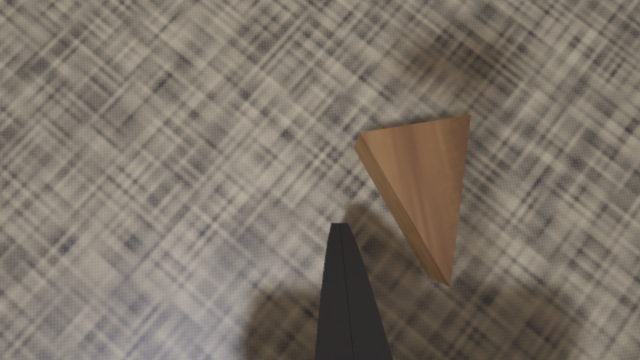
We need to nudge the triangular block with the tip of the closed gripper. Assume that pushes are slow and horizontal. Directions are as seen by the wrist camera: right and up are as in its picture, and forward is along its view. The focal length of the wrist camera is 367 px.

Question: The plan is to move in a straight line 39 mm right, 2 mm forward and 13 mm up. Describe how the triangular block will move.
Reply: It slides, and turns counterclockwise by about 30° (seen from above).

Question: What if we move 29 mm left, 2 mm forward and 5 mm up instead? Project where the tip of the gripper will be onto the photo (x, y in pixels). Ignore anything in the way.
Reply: [266, 218]

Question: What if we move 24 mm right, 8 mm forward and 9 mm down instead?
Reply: [395, 249]

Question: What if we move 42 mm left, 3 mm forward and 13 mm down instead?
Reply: [231, 261]
